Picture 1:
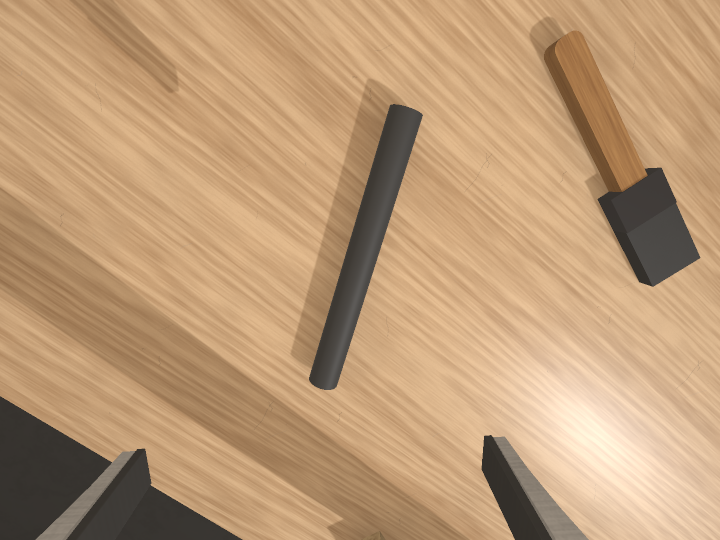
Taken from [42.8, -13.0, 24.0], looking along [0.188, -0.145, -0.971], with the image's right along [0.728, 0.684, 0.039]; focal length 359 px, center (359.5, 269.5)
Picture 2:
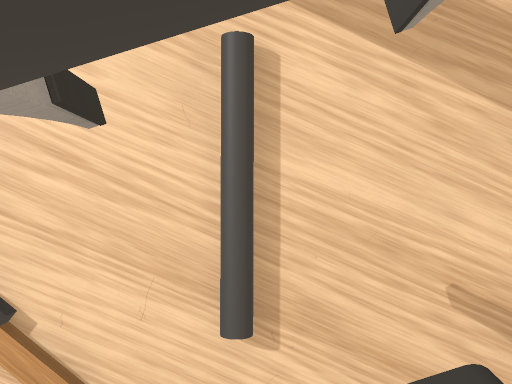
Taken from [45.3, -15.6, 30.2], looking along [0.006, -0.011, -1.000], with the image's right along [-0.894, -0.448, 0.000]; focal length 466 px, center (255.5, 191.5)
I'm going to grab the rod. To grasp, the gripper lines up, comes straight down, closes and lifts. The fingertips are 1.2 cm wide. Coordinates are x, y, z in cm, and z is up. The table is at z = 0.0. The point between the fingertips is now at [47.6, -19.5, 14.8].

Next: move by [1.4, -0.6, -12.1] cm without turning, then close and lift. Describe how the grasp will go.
The fingers miss it, and close on air.
